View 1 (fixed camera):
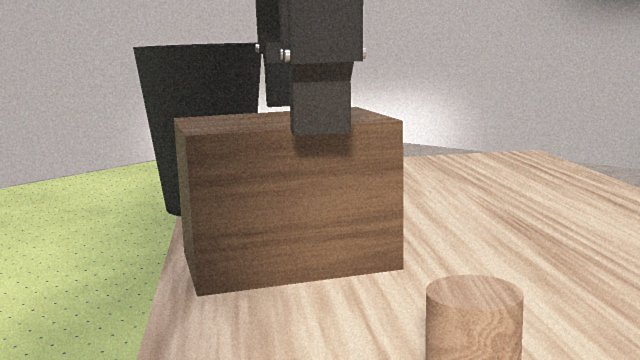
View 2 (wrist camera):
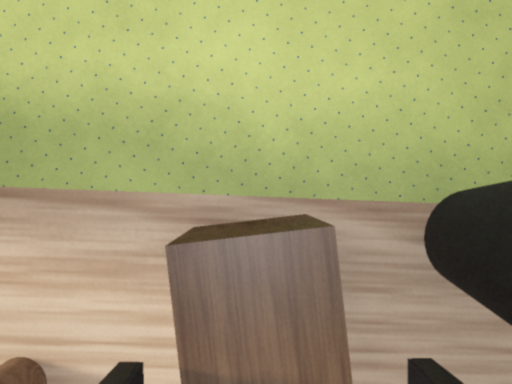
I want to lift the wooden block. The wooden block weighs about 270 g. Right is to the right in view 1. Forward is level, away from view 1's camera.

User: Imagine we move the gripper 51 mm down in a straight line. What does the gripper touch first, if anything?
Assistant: Nothing
